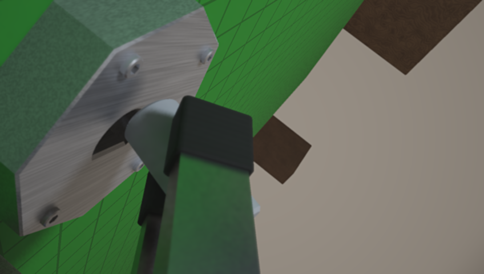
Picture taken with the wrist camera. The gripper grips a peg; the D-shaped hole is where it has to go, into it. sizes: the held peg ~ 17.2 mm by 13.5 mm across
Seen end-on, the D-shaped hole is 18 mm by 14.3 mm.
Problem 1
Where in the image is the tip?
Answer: (150, 118)
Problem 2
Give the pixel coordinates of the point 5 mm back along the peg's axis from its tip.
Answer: (160, 131)
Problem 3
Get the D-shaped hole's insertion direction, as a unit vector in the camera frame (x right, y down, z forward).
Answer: [-0.78, -0.62, 0.08]
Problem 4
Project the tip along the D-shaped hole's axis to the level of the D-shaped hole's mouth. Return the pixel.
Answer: (139, 109)
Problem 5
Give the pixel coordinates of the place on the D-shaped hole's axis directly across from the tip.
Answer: (130, 145)
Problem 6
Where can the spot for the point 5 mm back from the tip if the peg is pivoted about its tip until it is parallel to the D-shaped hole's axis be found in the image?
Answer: (164, 129)
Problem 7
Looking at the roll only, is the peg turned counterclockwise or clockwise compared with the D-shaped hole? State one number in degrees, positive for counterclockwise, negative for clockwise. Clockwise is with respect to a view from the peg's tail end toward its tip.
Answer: +19.4
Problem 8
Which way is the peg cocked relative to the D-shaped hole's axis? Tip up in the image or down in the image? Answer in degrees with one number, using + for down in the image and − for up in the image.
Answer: -12.7
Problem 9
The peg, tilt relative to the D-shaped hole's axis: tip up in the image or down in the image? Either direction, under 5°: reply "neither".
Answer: Up
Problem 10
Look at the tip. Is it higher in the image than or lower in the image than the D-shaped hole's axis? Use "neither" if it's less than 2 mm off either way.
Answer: Higher
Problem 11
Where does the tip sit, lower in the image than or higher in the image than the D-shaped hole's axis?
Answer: Higher
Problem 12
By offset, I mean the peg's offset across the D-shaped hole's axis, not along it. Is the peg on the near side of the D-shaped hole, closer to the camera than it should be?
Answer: Yes
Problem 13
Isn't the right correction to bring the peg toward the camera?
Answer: No
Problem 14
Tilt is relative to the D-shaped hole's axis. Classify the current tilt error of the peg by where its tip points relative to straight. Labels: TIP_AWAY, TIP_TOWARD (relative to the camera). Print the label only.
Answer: TIP_AWAY
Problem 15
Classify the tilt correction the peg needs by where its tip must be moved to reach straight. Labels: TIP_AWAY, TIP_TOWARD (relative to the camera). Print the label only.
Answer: TIP_TOWARD
